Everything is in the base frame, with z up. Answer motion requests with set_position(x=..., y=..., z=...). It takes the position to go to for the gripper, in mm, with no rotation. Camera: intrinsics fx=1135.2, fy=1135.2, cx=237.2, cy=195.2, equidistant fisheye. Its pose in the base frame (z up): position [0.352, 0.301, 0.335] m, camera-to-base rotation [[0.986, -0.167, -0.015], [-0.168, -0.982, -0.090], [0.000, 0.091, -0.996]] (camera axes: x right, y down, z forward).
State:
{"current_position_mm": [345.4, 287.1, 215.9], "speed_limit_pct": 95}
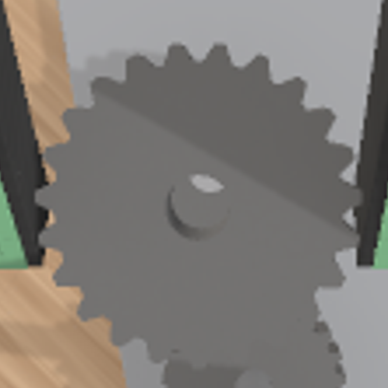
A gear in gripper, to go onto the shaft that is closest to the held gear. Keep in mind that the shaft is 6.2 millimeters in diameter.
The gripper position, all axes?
[345.4, 287.1, 215.9]
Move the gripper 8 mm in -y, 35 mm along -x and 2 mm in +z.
set_position(x=310.4, y=279.1, z=217.9)
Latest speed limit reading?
95%
